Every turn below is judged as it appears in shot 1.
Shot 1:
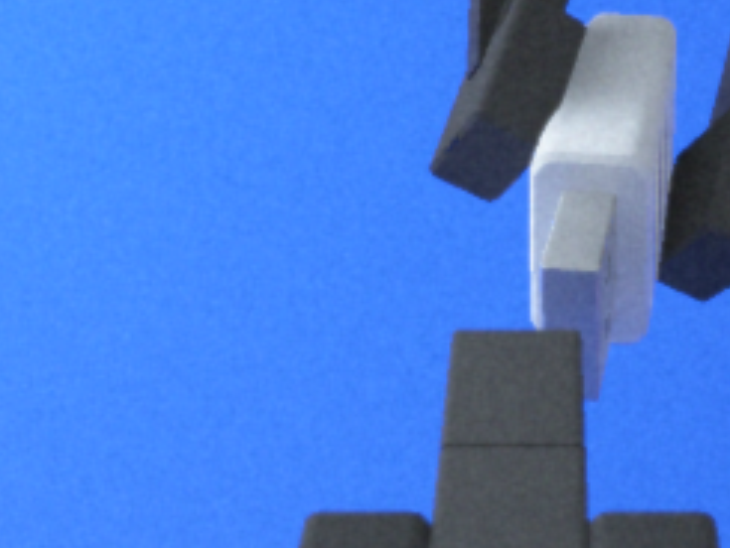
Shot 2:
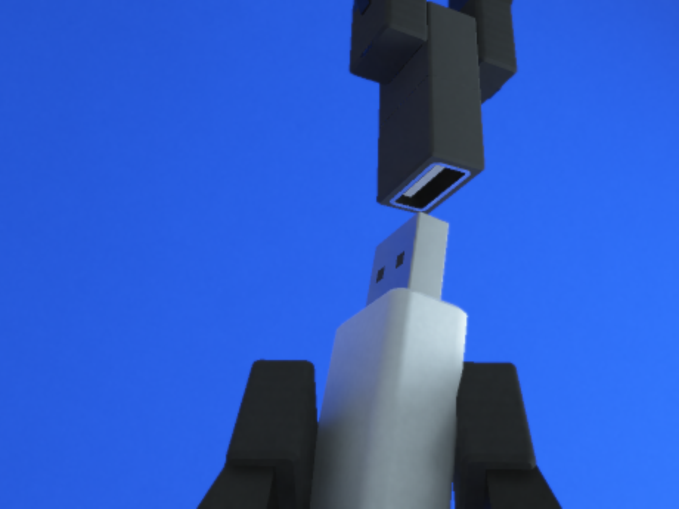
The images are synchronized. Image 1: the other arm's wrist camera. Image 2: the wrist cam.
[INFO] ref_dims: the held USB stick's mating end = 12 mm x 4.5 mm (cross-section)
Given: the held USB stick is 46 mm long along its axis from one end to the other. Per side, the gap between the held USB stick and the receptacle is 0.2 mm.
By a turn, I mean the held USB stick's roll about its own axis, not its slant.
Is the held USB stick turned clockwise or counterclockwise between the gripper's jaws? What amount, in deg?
Counterclockwise, 29 degrees

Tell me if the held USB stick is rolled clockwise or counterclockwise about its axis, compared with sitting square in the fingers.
Counterclockwise
